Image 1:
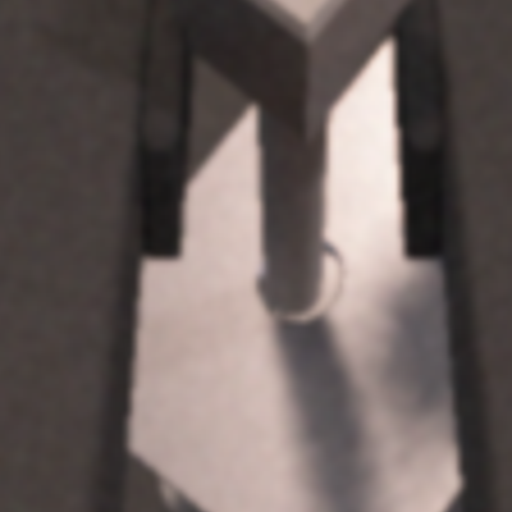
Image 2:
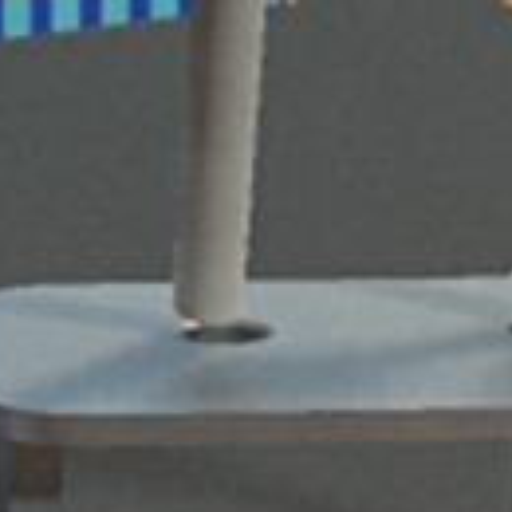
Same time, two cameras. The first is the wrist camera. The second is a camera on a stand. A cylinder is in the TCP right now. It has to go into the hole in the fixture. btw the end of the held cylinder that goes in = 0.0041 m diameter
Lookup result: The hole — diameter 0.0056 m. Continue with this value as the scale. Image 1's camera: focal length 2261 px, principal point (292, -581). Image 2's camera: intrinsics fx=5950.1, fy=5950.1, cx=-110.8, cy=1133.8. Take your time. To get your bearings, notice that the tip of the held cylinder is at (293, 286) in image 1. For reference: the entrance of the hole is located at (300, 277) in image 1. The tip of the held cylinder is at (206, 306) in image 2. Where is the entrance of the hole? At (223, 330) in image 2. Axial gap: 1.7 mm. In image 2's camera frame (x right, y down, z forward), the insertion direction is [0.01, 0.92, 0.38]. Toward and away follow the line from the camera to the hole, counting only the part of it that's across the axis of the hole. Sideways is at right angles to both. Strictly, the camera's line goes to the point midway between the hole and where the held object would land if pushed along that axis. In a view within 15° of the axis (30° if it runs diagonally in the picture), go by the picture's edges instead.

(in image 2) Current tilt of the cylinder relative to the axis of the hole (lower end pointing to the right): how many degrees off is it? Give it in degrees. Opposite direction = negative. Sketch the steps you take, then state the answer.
Lower end at (206, 306)
10 mm back along its center line: (217, 158)
If it were straight, that would be at (209, 137)
The difference has a component of 8.6 px to the right
At about 17.34 px/mm, that's 8.6 / 17.34 = 0.5 mm
Its top leans asin(0.5 / 10) = 3° that way, so its lower end points to the left
Final answer: -3

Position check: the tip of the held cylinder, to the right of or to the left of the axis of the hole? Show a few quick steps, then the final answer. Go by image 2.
Lower end at (206, 306), hole at (223, 330)
Gap along the axis ≈ 1.7 mm
Pushed straight in, it lands at (206, 334)
Its miss has a component of 16.8 px to the left
Scale that way ≈ 17.03 px/mm
Offset = 16.8 / 17.03 = 1.0 mm
Final answer: left

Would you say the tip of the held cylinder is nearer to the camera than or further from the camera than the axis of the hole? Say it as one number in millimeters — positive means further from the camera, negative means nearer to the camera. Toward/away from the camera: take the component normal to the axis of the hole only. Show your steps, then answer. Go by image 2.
Image 2: lower end at (206, 306), hole at (223, 330)
Image 1: lower end at (293, 286), hole at (300, 277)
Let g be the gap along the axis, d the offset away from image 2's camera, and s the offset to the right in image 2
s ≈ -1.0 mm
In image 2 it looks 1.4 mm out along the axis: 0.97 g + 0.26 d = 1.4
In image 1 it looks -0.2 mm out along the axis: 0.48 g + 0.84 d + 0.24 s = -0.2
Solving: g = 1.7 mm, d = -0.9 mm
Final answer: -0.9

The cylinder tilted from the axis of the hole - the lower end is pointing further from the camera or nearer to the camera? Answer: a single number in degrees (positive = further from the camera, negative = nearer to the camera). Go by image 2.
18

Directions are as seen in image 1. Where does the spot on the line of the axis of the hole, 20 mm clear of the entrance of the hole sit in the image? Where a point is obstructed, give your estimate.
(218, 138)

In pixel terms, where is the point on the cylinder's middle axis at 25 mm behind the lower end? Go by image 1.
(293, 176)

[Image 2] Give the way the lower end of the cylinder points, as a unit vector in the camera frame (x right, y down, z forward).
[-0.03, 0.76, 0.65]

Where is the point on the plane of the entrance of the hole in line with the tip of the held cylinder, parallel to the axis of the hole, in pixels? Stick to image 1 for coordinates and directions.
(299, 297)

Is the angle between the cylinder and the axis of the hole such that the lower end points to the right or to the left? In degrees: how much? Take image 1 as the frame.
8° left

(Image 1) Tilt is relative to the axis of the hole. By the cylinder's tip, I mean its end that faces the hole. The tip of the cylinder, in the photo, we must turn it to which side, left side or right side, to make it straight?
right

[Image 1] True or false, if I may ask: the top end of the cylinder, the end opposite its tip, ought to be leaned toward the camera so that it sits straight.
False

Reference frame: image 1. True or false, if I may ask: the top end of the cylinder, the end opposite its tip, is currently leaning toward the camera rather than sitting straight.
True

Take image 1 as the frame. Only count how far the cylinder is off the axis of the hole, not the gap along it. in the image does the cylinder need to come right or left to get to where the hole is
right
